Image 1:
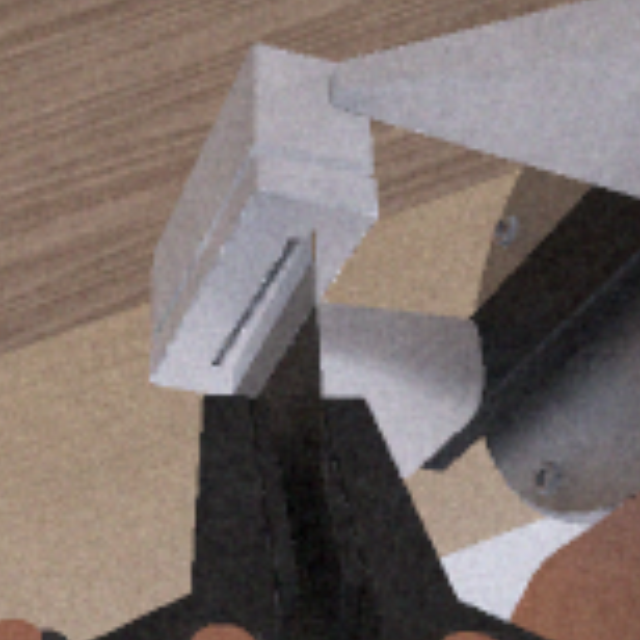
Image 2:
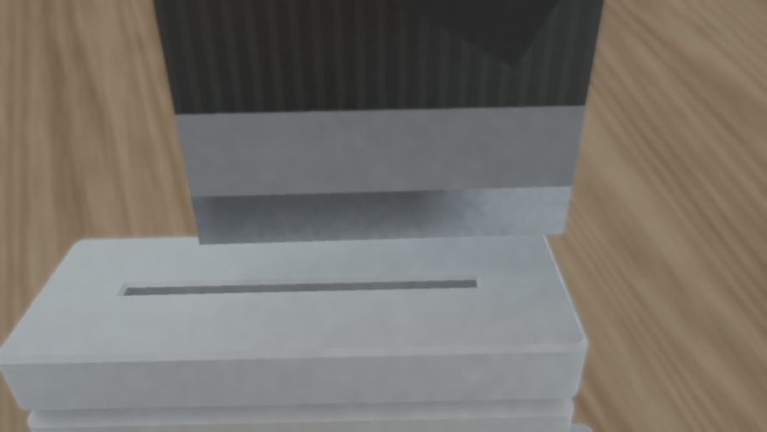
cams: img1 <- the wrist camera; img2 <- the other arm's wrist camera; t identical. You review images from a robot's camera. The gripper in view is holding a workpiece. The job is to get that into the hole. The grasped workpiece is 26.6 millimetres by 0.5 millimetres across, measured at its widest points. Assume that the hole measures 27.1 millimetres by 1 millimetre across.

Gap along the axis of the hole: 0.0041 m
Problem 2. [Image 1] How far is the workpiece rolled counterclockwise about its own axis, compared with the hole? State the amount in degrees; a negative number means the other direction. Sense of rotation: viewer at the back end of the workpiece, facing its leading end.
2
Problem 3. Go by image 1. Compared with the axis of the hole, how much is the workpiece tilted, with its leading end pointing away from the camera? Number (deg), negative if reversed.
1
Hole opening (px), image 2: (300, 284)
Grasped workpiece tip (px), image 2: (383, 237)
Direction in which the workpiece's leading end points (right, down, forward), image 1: [0.06, -0.86, 0.50]
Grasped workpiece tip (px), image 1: (270, 305)
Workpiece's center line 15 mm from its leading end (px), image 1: (272, 414)
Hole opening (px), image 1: (251, 309)
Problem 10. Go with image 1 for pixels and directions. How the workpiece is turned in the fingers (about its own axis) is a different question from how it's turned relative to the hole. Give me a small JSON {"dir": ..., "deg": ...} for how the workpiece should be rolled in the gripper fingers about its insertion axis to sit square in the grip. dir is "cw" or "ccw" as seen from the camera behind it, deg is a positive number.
{"dir": "ccw", "deg": 14}
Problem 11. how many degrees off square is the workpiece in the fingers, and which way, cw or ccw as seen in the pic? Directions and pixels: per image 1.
14° cw
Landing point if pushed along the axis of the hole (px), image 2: (384, 280)
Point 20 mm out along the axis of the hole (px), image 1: (255, 451)
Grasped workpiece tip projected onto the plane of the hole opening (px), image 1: (269, 277)
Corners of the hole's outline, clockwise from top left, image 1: (290, 240), (298, 242), (218, 367), (211, 366)
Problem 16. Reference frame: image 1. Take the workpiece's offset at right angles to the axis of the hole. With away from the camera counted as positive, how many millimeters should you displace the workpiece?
6.1 mm
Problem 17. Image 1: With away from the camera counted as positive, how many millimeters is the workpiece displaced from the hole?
-6.1 mm
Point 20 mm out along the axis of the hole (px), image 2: (268, 20)
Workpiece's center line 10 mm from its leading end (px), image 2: (382, 109)
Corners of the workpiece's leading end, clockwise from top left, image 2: (209, 240), (553, 230), (555, 234), (208, 244)
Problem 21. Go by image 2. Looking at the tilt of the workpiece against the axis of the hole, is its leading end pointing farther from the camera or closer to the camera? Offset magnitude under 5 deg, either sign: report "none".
none
